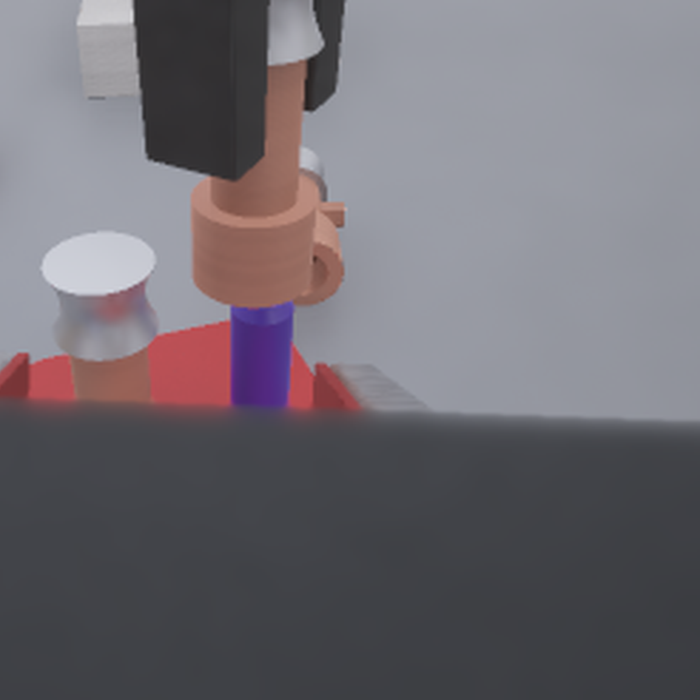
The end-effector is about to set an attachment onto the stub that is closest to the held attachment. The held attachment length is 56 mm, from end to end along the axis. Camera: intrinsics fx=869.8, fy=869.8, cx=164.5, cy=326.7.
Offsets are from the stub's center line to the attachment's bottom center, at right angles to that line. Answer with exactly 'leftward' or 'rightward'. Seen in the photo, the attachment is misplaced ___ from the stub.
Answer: leftward
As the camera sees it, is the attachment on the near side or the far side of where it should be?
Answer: the near side
